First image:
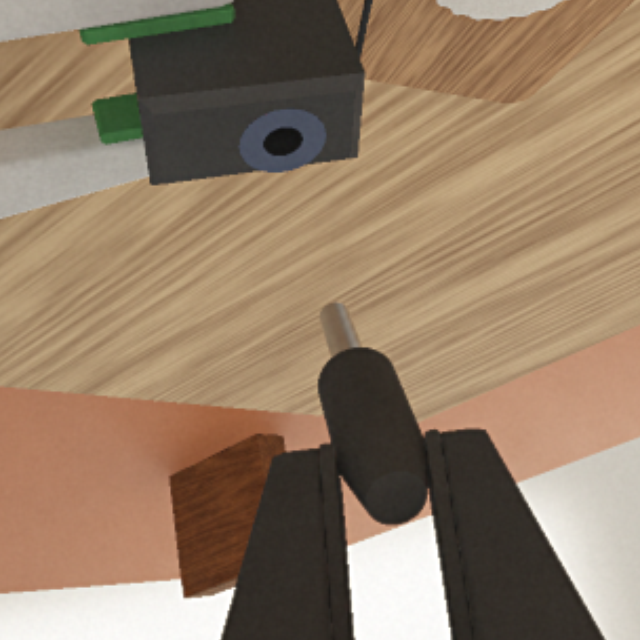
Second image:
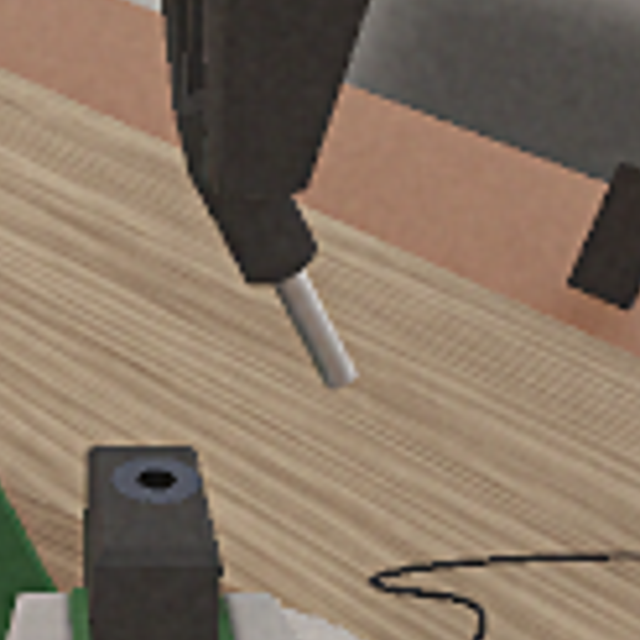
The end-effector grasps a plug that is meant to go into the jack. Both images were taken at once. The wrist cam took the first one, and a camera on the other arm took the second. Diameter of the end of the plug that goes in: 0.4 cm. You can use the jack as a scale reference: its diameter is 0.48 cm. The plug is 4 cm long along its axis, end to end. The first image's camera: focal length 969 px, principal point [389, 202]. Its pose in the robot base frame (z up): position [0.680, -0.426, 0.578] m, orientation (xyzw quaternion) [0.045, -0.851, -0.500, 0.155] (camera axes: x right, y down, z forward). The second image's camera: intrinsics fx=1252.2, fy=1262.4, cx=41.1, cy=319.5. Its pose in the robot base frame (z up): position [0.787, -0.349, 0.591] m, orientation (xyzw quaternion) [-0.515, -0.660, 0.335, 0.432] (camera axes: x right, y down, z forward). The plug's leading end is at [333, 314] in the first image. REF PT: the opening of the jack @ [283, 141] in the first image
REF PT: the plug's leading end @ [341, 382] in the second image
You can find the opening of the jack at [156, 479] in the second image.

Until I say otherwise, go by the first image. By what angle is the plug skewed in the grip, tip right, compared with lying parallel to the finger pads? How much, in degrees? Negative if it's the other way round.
-7
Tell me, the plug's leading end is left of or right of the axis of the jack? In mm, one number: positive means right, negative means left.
+0.2
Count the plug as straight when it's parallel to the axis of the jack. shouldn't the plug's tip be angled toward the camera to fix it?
yes
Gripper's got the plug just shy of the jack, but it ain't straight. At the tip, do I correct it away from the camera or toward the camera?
Toward
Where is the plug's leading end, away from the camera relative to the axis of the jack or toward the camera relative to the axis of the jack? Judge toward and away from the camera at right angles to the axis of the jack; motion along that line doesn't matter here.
Away
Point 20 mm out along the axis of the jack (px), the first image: [320, 272]
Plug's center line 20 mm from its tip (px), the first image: [360, 391]
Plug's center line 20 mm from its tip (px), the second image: [273, 248]
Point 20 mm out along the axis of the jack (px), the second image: [162, 324]
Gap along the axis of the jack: 10.5 mm
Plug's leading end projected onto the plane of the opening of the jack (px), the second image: [333, 460]
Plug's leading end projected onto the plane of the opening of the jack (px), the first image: [316, 252]
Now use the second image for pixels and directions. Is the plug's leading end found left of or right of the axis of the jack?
Right
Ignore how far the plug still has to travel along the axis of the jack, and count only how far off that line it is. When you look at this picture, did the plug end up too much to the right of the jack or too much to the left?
right
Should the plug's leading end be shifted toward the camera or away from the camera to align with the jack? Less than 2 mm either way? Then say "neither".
Toward
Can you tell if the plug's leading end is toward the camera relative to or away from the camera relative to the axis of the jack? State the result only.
Away
